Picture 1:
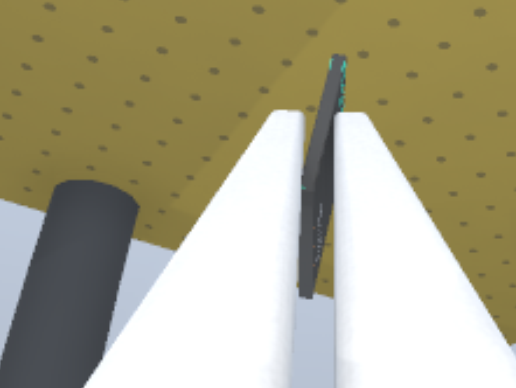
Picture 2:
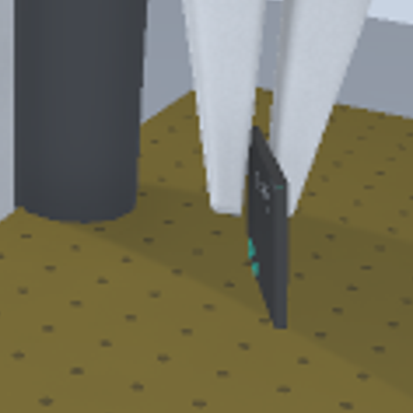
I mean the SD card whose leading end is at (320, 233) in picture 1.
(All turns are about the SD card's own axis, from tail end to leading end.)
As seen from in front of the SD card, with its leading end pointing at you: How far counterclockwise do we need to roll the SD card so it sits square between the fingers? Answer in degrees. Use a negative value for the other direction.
-10
